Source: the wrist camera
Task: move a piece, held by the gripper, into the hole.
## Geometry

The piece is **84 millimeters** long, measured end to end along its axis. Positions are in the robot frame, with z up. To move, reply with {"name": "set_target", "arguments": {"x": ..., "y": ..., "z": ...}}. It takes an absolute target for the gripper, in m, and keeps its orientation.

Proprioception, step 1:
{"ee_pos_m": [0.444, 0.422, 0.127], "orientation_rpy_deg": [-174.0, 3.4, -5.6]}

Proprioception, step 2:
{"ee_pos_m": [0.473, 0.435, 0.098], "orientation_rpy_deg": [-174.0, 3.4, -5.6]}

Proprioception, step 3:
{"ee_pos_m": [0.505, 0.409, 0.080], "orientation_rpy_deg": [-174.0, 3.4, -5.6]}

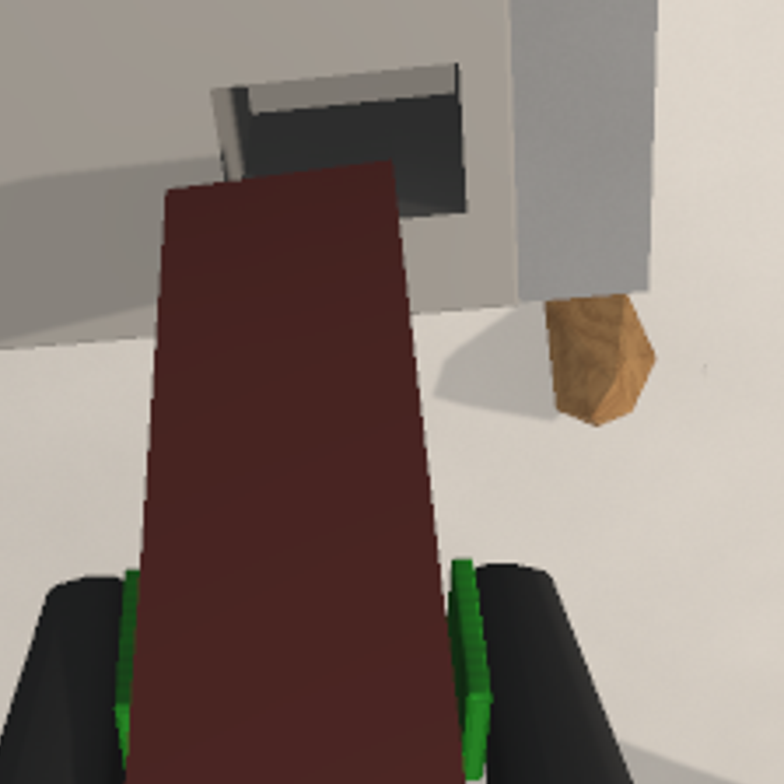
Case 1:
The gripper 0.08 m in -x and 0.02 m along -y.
{"name": "set_target", "arguments": {"x": 0.425, "y": 0.389, "z": 0.080}}

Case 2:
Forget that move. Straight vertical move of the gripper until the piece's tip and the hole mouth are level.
{"name": "set_target", "arguments": {"x": 0.505, "y": 0.409, "z": 0.073}}
